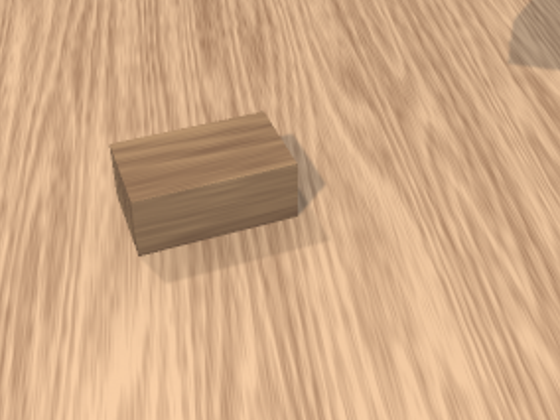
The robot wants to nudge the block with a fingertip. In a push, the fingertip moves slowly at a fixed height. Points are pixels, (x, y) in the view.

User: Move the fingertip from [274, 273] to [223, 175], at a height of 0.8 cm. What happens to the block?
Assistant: It slides, and turns counterclockwise by about 55° (seen from above).
